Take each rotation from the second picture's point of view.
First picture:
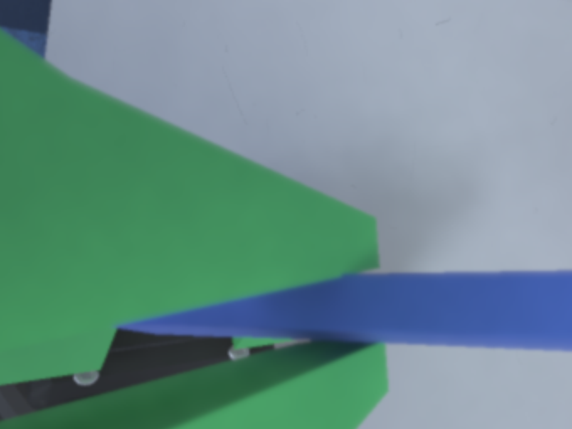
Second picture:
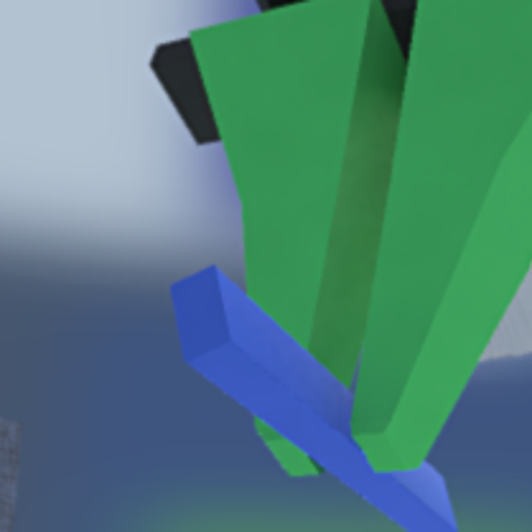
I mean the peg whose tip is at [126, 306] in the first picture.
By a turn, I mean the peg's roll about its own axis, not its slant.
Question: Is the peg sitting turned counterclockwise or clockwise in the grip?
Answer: Counterclockwise
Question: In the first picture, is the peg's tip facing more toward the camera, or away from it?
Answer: Away
